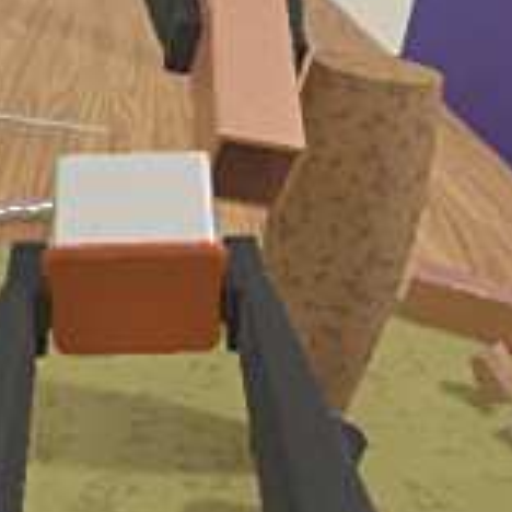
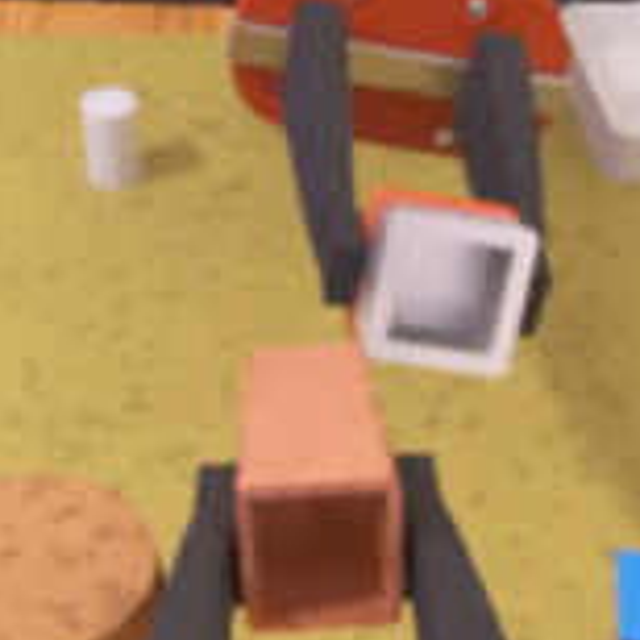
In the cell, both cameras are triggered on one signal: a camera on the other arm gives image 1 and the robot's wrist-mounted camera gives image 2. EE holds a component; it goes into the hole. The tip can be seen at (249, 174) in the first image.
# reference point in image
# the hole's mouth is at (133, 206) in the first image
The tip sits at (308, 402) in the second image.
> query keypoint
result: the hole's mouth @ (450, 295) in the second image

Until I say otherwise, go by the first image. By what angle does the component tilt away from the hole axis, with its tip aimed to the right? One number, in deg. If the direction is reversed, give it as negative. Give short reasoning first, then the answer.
Tip at (249, 174)
50 mm back along its center line: (237, 32)
If it were straight, that would be at (230, 27)
The difference has a component of 6.5 px to the right
At about 4.06 px/mm, that's 6.5 / 4.06 = 1.6 mm
Its tail end leans asin(1.6 / 50) = 2° that way, so its tip points to the left
So: -2
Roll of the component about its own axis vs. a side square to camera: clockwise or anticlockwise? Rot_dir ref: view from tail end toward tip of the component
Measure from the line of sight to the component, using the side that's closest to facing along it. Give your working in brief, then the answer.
Across its tip, its midline runs from (204, 166) to (292, 181)
Square to the camera, that would run from (203, 178) to (295, 169)
So it's rolled about 21° anticlockwise
So: Anticlockwise
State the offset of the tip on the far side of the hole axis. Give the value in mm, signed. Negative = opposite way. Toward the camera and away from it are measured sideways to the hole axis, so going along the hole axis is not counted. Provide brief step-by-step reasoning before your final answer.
The first image: tip at (249, 174), hole at (133, 206)
The second image: tip at (308, 402), hole at (450, 295)
Let g be the gap along the axis, d the offset away from the first image's camera, and s the offset to the right in the first image
s ≈ 23.7 mm
In the first image it looks 6.2 mm out along the axis: 0.74 g - 0.67 d + 0.06 s = 6.2
In the second image it looks -29.7 mm across the axis (right is positive): -0.85 d - 0.53 s = -29.7
Solving: g = 24.7 mm, d = 20.2 mm
So: 20.2
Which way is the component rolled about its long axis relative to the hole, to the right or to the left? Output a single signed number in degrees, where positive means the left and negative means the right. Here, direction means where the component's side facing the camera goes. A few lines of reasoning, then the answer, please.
Across its tip, its midline runs from (204, 166) to (292, 181)
Matched to the hole, that would run from (203, 174) to (295, 174)
So it's rolled about 13° to the right
So: -13
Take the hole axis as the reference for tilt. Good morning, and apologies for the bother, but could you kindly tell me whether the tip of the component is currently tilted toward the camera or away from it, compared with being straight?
Toward
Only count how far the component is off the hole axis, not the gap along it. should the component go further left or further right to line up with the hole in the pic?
further left
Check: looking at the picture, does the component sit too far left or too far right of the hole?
Too far right
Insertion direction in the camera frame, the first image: [0.02, 0.80, -0.60]
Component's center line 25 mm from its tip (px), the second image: (312, 449)
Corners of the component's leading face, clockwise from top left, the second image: (246, 349), (364, 342), (368, 453), (254, 460)
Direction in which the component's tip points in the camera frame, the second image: [0.02, -0.40, 0.92]
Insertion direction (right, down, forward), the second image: [-0.02, -0.38, 0.93]
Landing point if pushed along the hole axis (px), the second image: (300, 368)
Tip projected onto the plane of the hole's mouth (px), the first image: (259, 262)
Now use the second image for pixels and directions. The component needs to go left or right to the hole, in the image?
Right
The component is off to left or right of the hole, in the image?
Left
